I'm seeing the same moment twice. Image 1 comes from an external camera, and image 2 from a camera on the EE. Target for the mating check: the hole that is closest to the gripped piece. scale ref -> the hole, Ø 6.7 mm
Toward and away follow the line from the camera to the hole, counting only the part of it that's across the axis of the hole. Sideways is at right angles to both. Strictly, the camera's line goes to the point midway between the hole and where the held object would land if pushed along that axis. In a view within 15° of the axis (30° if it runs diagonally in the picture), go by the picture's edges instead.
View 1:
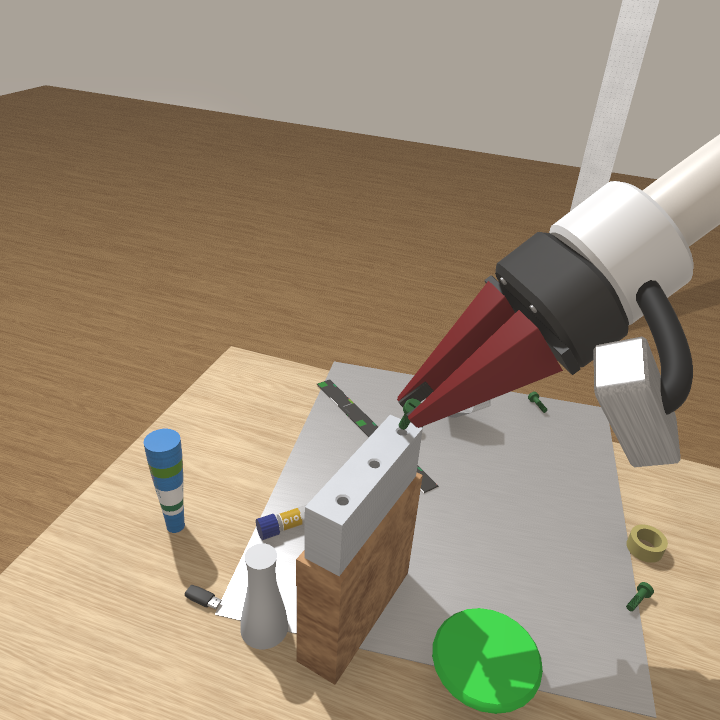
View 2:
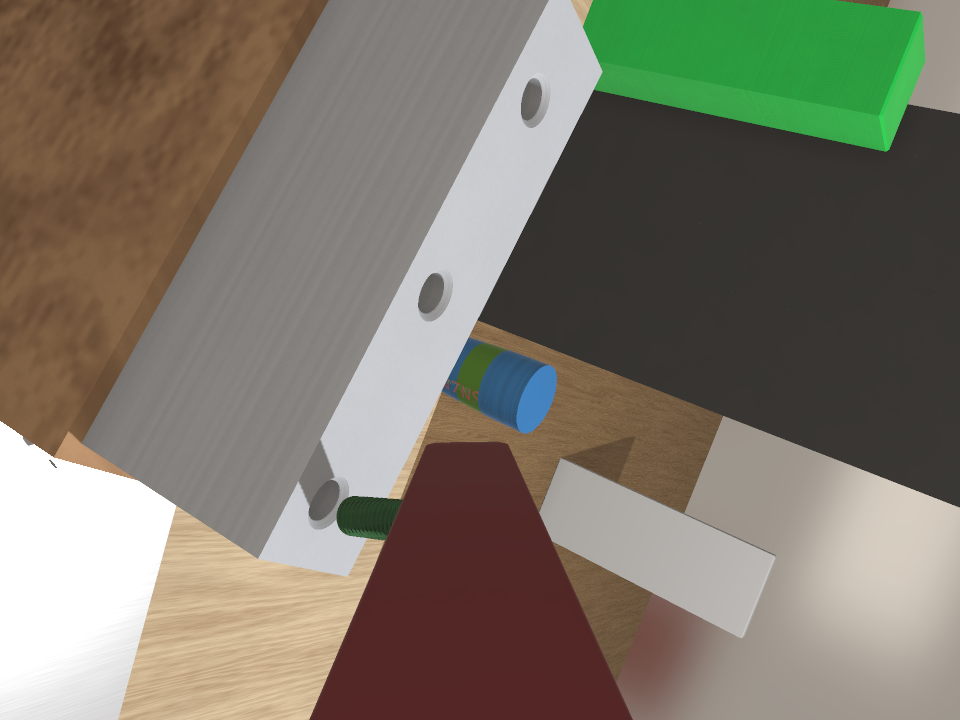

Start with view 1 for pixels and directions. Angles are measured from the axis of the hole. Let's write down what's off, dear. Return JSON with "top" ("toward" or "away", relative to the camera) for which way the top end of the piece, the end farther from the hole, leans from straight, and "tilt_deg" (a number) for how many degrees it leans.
{"top": "toward", "tilt_deg": 24}
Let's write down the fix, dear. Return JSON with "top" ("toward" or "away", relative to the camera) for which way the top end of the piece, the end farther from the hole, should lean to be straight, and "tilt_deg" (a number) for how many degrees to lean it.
{"top": "away", "tilt_deg": 24}
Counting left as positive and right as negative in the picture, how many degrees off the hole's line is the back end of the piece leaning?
-11°
